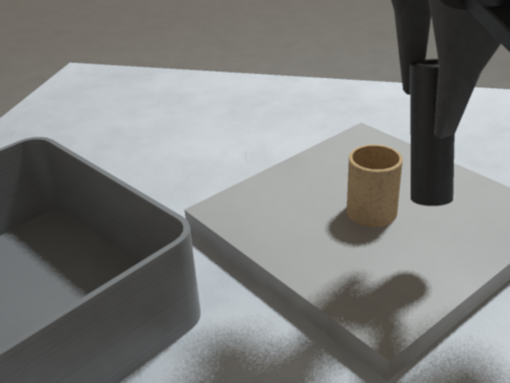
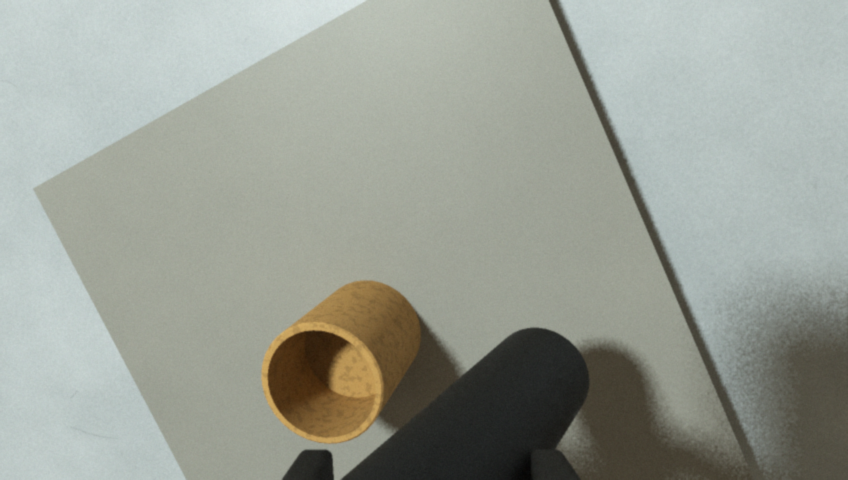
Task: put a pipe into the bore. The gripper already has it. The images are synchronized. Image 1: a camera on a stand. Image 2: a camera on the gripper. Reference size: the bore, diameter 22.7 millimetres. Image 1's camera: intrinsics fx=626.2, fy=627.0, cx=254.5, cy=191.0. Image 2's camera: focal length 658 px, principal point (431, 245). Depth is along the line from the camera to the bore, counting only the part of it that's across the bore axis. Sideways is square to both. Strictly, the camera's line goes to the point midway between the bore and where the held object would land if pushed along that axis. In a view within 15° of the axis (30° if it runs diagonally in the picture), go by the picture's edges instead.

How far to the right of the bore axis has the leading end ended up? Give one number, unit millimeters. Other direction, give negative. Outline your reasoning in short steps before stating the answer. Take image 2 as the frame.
Leading end at (539, 375), bore at (320, 384)
Gap along the axis ≈ 2.3 mm
Pushed straight in, it lands at (540, 370)
Its miss has a component of 185.5 px to the right
Scale that way ≈ 5.28 px/mm
Offset = 185.5 / 5.28 = 35.1 mm
Final answer: +35.1
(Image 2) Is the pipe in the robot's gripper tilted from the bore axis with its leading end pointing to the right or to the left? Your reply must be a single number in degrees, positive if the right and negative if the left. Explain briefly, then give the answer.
Leading end at (539, 375)
30 mm back along its center line: (476, 449)
If it were straight, that would be at (528, 462)
The difference has a component of 50.2 px to the left
At about 7.42 px/mm, that's 50.2 / 7.42 = 6.8 mm
Its back end leans asin(6.8 / 30) = 13° that way, so its leading end points to the right
Final answer: +13
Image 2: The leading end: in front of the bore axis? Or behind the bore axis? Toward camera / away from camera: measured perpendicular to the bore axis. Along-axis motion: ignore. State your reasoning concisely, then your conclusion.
Image 2: leading end at (539, 375), bore at (320, 384)
Image 1: leading end at (431, 198), bore at (375, 157)
Let g be the gap along the axis, d the offset away from image 2's camera, and s the offset to the right in image 2
s ≈ 35.1 mm
In image 2 it looks -26.9 mm out along the axis: 0.53 g + 0.82 d - 0.21 s = -26.9
In image 1 it looks -16.2 mm out along the axis: 0.86 g + 0.01 d - 0.51 s = -16.2
Solving: g = 2.3 mm, d = -25.3 mm
Final answer: in front
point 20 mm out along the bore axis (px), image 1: (378, 120)
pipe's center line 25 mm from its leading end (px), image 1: (432, 142)
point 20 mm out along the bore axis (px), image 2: (276, 432)
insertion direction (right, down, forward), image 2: [0.21, -0.20, 0.96]
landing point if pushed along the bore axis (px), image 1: (431, 203)
